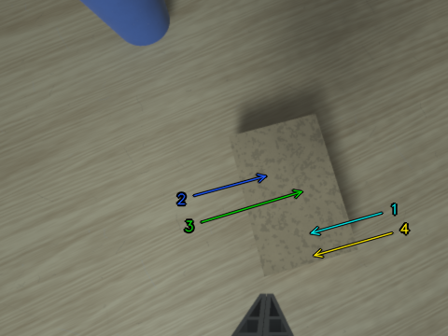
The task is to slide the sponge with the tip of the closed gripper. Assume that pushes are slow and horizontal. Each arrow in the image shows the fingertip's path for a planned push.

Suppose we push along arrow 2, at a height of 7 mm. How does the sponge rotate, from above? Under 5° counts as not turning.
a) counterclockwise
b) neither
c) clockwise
c
